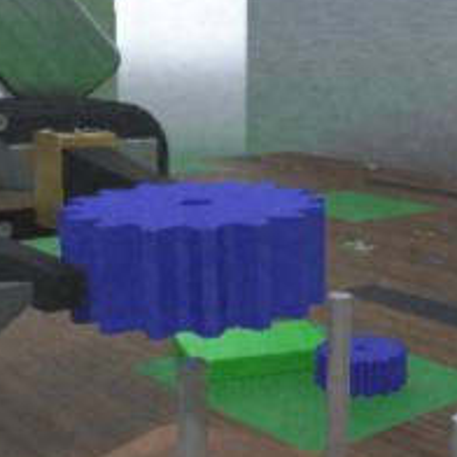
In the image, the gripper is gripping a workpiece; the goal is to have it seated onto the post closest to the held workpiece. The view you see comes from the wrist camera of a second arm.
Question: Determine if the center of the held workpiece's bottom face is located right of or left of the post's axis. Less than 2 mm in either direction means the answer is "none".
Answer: none
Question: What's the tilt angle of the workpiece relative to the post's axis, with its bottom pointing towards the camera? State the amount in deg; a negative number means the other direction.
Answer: -1
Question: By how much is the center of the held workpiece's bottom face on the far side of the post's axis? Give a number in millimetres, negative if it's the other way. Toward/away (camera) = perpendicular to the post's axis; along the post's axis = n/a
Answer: -1
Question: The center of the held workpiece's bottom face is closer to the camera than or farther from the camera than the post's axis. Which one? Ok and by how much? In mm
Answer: closer, 1 mm
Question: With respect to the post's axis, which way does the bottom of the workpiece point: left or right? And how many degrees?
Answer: right, 2°
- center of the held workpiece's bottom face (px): [199, 298]
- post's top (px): [192, 361]
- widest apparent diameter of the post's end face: 30 px
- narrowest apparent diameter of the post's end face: 10 px
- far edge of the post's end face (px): [192, 356]
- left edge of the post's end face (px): [177, 362]
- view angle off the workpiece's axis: 74°
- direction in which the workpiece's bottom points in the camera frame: [-0.01, 0.98, 0.21]
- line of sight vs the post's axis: 71°
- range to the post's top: 18.9 cm
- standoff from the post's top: 13 mm
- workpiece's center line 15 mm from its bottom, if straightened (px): [199, 220]
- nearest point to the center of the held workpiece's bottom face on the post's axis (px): [192, 297]
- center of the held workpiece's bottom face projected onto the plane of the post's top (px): [200, 362]
